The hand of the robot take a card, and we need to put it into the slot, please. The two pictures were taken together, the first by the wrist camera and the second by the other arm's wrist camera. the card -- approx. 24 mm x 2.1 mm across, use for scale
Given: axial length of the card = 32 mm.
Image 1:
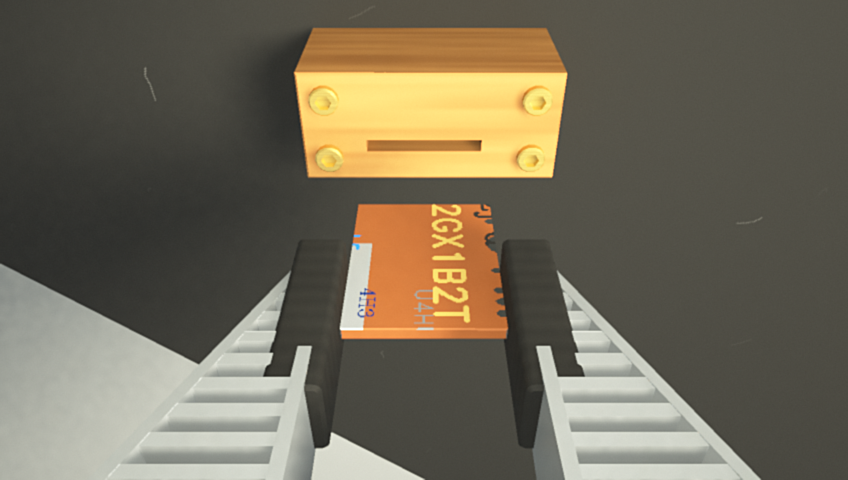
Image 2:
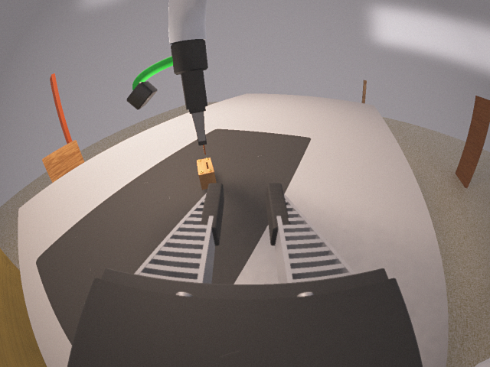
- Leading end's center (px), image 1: [424, 208]
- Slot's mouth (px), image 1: [424, 145]
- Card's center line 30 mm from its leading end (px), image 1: [423, 324]
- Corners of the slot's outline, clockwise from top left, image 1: [366, 139], [481, 140], [481, 151], [367, 151]
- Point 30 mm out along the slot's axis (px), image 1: [424, 227]
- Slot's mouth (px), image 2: [207, 165]
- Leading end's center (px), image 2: [204, 151]
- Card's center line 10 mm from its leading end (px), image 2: [203, 146]
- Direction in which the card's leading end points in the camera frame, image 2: [0.07, 0.83, 0.55]
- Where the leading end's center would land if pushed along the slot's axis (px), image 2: [207, 165]
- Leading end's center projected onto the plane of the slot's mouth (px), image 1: [424, 145]
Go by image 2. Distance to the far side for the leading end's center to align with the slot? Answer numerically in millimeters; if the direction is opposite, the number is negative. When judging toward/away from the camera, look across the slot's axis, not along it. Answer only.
0.0
